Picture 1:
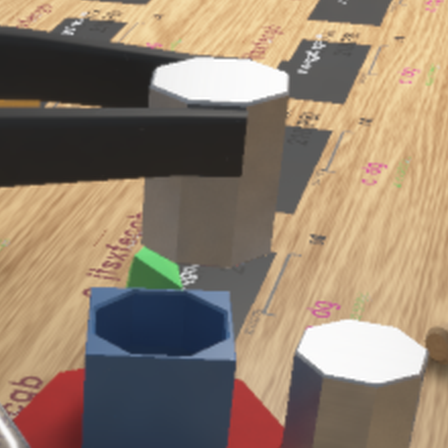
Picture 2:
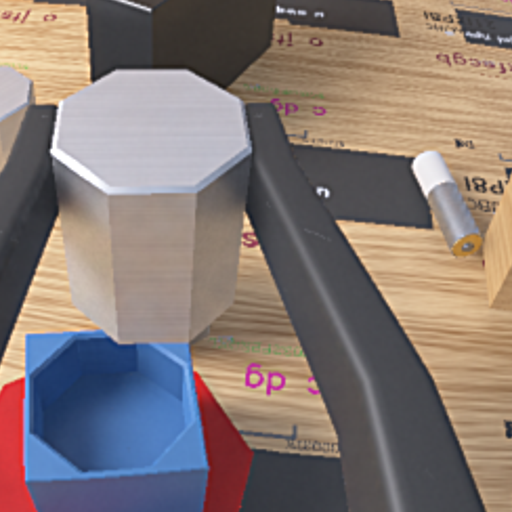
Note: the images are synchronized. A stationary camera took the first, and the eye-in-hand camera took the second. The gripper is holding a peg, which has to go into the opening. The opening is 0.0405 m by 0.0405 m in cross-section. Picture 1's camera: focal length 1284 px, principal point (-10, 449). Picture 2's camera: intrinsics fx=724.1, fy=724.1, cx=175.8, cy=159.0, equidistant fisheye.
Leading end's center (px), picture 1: (206, 240)
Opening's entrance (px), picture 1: (160, 321)
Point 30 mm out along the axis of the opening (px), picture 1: (166, 233)
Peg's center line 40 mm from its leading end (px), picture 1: (218, 105)
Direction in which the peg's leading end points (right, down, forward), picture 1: [0.01, 0.83, 0.56]
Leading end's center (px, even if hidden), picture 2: (152, 280)
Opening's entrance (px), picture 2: (110, 398)
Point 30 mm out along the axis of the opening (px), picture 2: (103, 333)
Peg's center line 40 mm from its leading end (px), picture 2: (151, 151)
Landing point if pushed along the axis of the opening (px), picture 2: (153, 359)
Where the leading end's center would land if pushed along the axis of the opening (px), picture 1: (197, 342)
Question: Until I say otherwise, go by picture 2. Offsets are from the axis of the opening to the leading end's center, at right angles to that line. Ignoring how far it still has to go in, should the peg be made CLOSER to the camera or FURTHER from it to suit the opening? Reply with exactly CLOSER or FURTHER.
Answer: CLOSER
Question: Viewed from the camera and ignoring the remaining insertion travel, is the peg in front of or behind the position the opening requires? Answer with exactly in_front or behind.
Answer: behind
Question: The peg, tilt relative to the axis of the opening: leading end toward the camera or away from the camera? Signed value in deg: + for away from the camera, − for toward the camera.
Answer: 0
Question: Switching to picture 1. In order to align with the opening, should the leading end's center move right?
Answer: No
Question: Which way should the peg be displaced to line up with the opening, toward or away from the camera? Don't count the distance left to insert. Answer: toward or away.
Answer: away
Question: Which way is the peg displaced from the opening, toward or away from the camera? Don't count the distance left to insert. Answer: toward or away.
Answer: toward
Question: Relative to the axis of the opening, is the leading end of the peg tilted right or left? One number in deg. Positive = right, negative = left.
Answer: 0
